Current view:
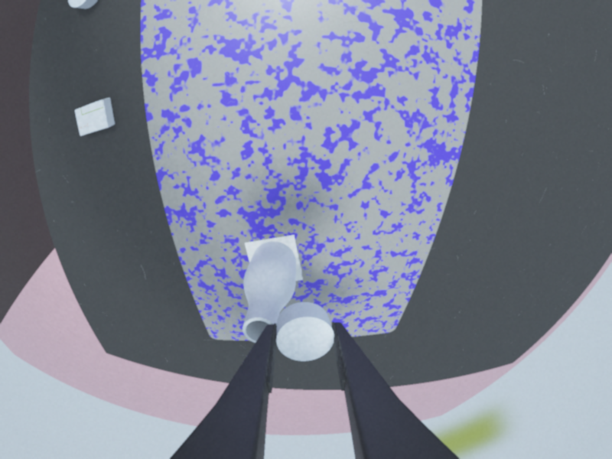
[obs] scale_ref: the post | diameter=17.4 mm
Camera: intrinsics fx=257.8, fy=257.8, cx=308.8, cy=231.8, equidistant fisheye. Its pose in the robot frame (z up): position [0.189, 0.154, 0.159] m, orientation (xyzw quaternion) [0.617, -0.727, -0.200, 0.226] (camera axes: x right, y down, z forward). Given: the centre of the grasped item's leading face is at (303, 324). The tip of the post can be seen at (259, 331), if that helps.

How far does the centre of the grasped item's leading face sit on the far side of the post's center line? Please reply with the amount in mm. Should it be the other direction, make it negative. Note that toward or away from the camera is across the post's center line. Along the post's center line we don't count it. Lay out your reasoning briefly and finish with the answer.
Leading end at (303, 324), post at (259, 331)
Gap along the axis ≈ 9.1 mm
Pushed straight on, it lands at (302, 312)
Its miss has a component of 23.6 px toward the camera
Scale that way ≈ 1.6 px/mm
Offset = 23.6 / 1.6 = 14.8 mm
Answer: -14.8
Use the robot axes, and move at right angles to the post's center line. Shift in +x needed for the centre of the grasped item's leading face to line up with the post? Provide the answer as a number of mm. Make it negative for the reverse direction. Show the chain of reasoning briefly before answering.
Move right ≈ -19.8 mm, along [-0.27, -0.96, 0.08]
Move away from the camera ≈ 14.8 mm, along [-0.92, 0.28, 0.29]
x: -19.8 × -0.27 + 14.8 × -0.92 = -8.3 mm
Answer: -8.3
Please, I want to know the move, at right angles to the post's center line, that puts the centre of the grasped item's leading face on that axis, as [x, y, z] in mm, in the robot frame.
[-8.2, 23.2, 2.5]
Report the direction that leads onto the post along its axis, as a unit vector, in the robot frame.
[-0.30, 0.00, -0.95]
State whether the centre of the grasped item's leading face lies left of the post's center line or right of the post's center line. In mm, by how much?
19.8 mm right
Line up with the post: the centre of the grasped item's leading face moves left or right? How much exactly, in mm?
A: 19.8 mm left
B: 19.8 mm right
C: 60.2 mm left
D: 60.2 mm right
A
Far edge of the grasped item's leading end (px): (300, 344)
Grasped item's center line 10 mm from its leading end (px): (305, 337)
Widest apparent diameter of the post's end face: 35 px
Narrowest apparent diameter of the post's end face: 26 px
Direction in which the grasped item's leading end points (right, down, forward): [-0.10, -0.25, 0.96]
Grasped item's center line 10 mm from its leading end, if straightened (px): (303, 338)
